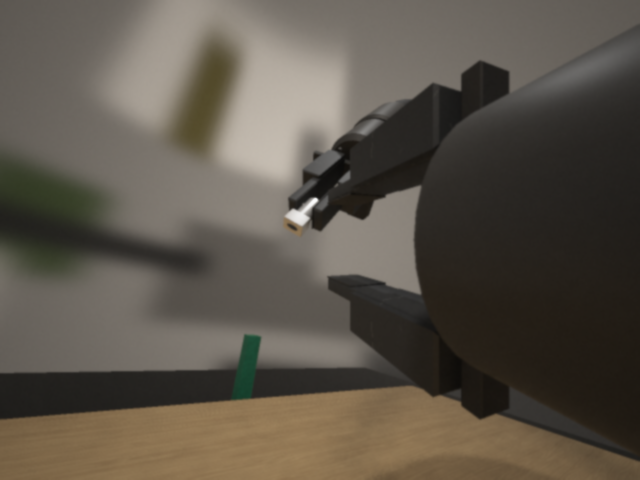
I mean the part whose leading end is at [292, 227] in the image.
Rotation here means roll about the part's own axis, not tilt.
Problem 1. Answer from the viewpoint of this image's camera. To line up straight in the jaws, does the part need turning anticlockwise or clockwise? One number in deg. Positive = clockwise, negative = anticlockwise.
-9

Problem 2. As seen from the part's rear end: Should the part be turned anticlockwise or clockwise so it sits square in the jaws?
Clockwise

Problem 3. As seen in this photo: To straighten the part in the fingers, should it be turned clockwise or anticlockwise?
Anticlockwise

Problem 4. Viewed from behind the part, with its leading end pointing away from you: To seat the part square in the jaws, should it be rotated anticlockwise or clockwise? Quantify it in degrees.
9° clockwise
